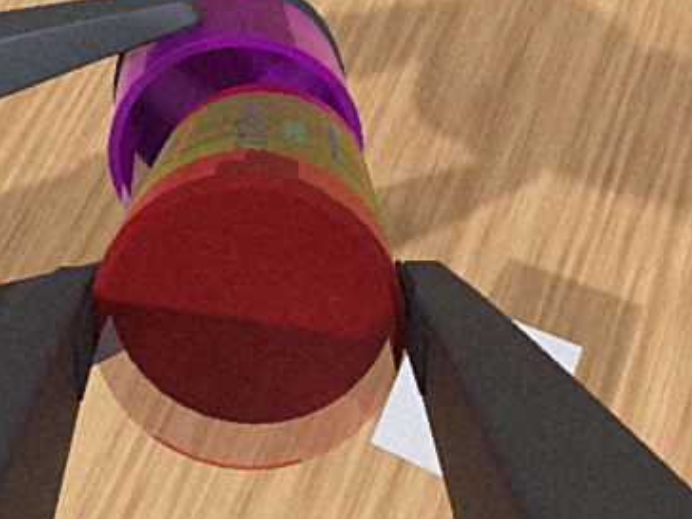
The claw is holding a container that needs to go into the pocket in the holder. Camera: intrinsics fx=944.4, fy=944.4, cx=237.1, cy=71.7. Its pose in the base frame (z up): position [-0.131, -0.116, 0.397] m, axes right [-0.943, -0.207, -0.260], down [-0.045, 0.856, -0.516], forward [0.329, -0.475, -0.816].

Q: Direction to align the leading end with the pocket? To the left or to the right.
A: left
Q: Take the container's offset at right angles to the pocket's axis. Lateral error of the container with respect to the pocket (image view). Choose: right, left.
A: Right
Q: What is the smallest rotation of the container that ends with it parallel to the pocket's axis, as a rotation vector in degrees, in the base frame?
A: [-12, -7, 1]
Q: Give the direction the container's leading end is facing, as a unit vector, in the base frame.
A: [0.28, -0.62, -0.73]
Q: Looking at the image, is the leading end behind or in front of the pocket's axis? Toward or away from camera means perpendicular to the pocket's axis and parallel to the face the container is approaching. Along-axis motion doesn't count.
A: behind
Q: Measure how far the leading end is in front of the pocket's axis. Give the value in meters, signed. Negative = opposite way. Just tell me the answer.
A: -0.0019
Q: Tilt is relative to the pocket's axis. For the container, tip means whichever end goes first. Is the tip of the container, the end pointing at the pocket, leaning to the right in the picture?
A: Yes
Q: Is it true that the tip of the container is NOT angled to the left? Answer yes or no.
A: yes
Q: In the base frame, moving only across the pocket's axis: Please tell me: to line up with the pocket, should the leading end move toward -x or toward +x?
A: +x
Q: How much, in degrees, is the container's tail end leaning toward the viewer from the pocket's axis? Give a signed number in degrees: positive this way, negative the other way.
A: 13
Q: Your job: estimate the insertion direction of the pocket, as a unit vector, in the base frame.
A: [0.37, -0.75, -0.55]
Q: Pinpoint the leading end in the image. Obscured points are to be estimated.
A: [262, 184]
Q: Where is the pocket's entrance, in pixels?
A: [236, 155]
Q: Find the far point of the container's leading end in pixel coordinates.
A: [272, 276]
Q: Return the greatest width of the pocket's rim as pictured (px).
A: 233
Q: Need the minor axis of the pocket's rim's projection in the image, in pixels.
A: 207
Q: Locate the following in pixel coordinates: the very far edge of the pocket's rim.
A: [249, 254]
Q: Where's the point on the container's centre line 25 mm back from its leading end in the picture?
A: [259, 217]
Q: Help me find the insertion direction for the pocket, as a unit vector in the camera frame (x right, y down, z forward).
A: [-0.05, -0.38, 0.92]
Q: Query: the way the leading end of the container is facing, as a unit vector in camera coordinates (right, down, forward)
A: [0.06, -0.17, 0.98]
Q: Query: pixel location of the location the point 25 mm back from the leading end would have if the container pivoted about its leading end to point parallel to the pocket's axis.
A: [271, 240]
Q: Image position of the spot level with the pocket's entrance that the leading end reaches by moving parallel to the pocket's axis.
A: [259, 159]
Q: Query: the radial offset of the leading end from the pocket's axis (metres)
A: 0.0060
